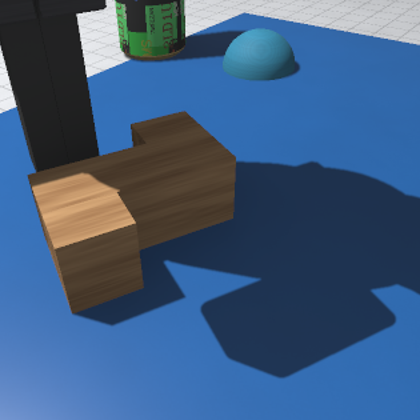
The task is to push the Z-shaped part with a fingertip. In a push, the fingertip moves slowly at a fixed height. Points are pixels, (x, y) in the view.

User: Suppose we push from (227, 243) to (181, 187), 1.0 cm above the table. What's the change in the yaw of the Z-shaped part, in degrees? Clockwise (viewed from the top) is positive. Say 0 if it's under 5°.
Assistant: -34

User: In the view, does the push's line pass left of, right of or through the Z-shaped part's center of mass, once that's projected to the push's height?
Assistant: Right of it

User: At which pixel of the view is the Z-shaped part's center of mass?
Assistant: (136, 197)

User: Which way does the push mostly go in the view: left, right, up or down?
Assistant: up
